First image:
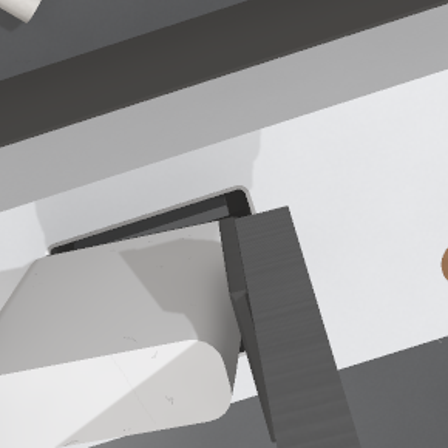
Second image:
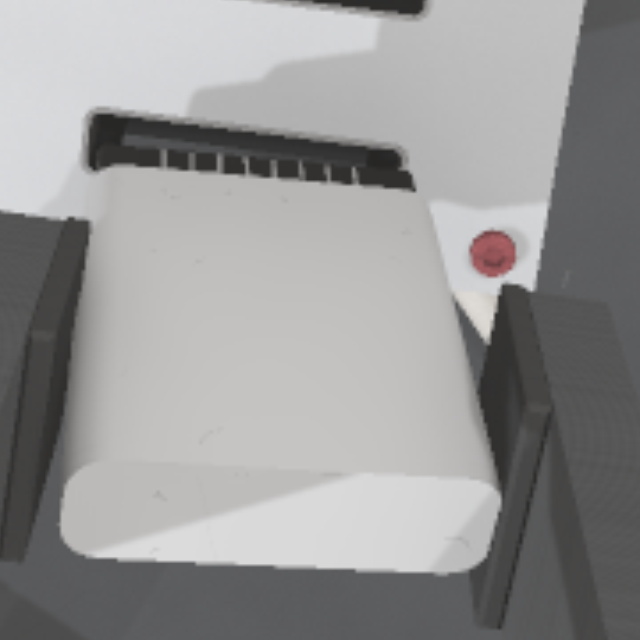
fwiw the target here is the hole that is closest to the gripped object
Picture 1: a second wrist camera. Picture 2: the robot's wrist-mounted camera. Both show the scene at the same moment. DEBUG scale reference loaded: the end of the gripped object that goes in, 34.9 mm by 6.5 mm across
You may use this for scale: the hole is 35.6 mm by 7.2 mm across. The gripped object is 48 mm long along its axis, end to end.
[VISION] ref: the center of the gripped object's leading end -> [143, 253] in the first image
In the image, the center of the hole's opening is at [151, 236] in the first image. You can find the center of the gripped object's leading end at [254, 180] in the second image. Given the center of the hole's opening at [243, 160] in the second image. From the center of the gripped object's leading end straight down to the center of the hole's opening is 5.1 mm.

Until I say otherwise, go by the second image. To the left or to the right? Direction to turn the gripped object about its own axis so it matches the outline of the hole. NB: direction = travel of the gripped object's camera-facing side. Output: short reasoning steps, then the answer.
Across its leading end, its midline runs from [96, 167] to [408, 194]
Matched to the hole, that would run from [95, 173] to [409, 188]
So it's rolled about 3° to the right
Answer: Left
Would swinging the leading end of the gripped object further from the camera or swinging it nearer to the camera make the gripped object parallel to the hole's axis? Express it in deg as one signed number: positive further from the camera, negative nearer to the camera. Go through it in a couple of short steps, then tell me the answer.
Leading end at [254, 180]
30 mm back along its center line: [271, 369]
If it were straight, that would be at [229, 324]
The difference has a component of 40.4 px further from the camera
At about 9.59 px/mm, that's 40.4 / 9.59 = 4.2 mm
Its back end leans asin(4.2 / 30) = 8° that way, so its leading end points nearer to the camera
Answer: 8
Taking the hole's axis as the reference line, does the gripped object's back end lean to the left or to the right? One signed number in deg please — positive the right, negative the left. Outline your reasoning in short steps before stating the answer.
Leading end at [254, 180]
30 mm back along its center line: [271, 369]
If it were straight, that would be at [229, 324]
The difference has a component of 50.2 px to the right
At about 10.75 px/mm, that's 50.2 / 10.75 = 4.7 mm
Its back end leans asin(4.7 / 30) = 9° that way, so its leading end points to the left
Answer: 9
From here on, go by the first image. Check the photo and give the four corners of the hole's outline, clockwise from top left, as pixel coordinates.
[47, 249], [243, 187], [255, 223], [61, 284]
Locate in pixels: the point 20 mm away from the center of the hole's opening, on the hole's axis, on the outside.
[156, 296]
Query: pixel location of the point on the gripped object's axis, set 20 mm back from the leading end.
[123, 304]
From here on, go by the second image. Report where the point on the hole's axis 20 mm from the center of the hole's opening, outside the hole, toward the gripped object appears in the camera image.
[227, 245]
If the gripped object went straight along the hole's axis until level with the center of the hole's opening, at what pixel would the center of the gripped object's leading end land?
[258, 161]
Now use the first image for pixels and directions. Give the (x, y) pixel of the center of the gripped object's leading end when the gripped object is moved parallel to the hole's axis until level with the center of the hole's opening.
[142, 239]
